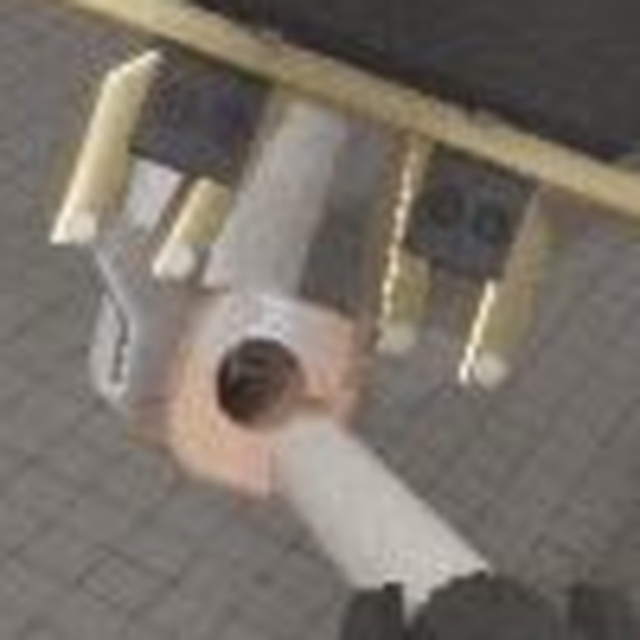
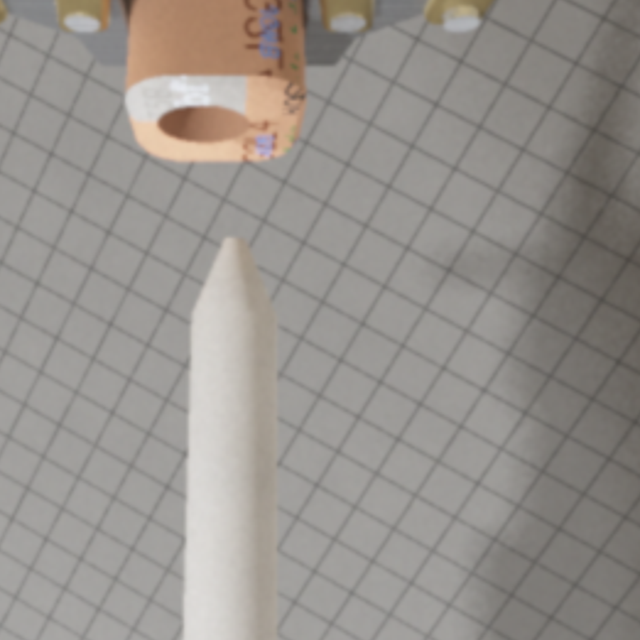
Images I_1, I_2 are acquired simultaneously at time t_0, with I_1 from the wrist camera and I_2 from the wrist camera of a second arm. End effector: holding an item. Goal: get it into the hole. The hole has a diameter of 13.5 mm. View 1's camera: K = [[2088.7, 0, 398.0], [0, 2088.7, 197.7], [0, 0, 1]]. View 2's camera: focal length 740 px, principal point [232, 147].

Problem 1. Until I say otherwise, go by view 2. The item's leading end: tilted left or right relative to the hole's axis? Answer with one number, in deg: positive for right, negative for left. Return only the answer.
1
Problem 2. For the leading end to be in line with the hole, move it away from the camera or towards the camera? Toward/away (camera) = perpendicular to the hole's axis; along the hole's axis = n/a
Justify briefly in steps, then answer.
View 2: leading end at [235, 239], hole at [203, 125]
View 1: leading end at [299, 445], hole at [260, 384]
Let g be the gap along the axis, d the offset away from view 2's camera, and s the offset to the right in view 2
s ≈ 4.7 mm
In view 2 it looks 16.3 mm out along the axis: 0.91 g + 0.41 d - 0.01 s = 16.3
In view 1 it looks 6.6 mm across the axis (down is positive): 1.0 d + 0.09 s = 6.6
Solving: g = 15.2 mm, d = 6.2 mm
Answer: towards
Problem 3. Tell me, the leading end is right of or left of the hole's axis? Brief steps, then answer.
Leading end at [235, 239], hole at [203, 125]
Gap along the axis ≈ 15.1 mm
Pushed straight in, it lands at [235, 142]
Its miss has a component of 31.7 px right
Scale that way ≈ 6.76 px/mm
Offset = 31.7 / 6.76 = 4.7 mm
Answer: right
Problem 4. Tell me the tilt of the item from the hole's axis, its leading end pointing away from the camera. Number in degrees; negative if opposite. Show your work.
If it were straight, the item would be seen about 75° from end-on
It's seen about 82° from end-on
Its rear end leans 82 - 75 = 7° away from the camera, so its leading end points towards the camera
Answer: -7
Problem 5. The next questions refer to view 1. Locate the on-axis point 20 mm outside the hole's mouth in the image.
[291, 392]
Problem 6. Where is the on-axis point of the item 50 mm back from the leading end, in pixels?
[377, 533]
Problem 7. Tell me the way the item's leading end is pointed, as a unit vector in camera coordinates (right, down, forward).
[-0.22, -0.08, 0.97]
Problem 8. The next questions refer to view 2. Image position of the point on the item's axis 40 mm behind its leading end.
[231, 546]
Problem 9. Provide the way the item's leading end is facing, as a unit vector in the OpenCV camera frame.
[0.01, -0.96, 0.26]
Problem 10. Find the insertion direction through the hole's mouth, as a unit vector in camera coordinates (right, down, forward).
[0.00, -0.92, 0.38]
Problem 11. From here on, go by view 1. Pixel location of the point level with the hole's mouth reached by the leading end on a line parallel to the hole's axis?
[275, 437]
